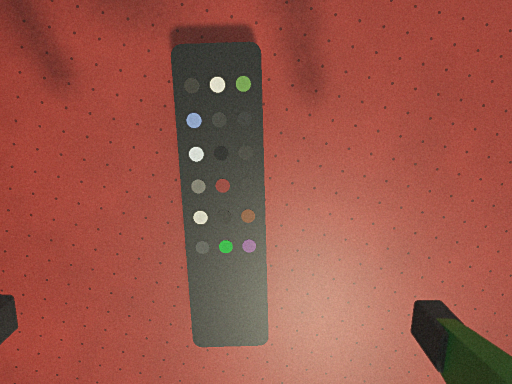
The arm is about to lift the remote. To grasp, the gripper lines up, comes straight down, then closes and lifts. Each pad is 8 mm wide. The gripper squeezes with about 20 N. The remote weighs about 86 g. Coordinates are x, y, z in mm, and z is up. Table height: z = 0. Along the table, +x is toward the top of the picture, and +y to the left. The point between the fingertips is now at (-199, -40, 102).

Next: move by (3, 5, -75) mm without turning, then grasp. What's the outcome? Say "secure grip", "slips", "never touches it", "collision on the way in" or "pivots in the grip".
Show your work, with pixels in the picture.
Open fingertips: (105, 220) and (337, 223)
Their height above the table: 27 mm
Way in: clear.
Between the pads: nothing. They close 10 mm short of it.
Answer: never touches it

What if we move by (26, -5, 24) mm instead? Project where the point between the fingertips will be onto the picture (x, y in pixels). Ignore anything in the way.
(226, 263)

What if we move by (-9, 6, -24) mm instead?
(204, 299)
